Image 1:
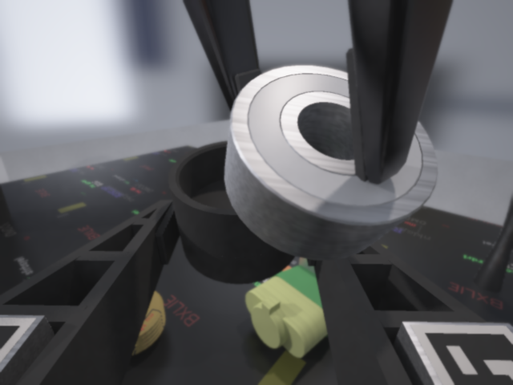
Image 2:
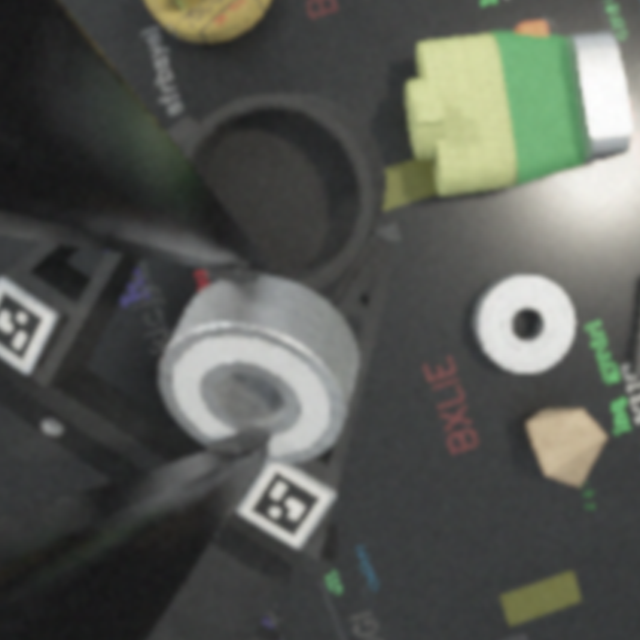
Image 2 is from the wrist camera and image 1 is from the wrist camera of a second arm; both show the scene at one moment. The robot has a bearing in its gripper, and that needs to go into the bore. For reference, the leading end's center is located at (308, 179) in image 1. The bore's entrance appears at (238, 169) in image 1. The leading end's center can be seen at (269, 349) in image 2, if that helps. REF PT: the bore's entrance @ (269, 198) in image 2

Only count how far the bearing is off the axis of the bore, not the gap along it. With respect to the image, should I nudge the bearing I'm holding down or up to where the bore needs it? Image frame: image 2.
up
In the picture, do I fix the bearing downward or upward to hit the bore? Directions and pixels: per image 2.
Fix it upward in the picture.
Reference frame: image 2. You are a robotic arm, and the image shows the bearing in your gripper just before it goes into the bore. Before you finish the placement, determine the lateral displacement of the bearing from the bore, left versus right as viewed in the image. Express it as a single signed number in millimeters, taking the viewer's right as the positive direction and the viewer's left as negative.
+1.7 mm
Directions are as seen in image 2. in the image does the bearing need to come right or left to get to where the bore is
left
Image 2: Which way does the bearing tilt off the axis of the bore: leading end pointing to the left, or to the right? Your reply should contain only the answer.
right
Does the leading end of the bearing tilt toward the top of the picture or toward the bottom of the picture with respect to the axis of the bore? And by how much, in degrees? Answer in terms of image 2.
23° up
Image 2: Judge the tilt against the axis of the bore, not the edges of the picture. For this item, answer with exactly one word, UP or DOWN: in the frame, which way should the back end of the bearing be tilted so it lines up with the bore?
UP
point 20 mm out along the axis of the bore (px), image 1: (236, 106)
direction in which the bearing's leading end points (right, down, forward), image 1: [-0.15, 0.53, 0.83]
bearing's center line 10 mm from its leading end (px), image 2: (256, 382)
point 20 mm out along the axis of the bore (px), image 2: (244, 212)
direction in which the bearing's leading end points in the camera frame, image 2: [0.14, -0.62, 0.77]
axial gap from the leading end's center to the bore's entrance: 1.20 cm
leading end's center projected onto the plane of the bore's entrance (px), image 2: (282, 332)
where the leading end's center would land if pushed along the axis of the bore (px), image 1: (302, 220)
